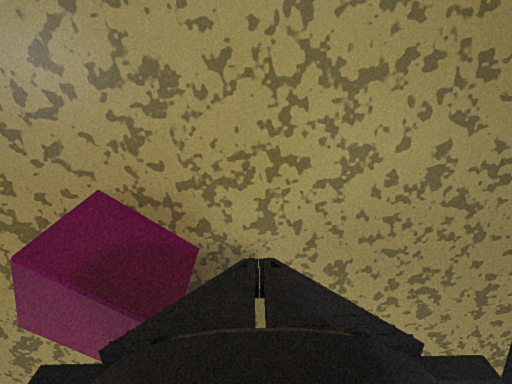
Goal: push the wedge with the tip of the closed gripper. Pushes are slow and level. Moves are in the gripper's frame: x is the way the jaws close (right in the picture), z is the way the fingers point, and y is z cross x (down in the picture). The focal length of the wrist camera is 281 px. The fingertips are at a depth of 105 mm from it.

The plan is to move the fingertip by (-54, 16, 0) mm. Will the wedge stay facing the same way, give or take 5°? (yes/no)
yes

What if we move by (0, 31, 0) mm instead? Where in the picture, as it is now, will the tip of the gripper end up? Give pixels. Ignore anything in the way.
(260, 324)
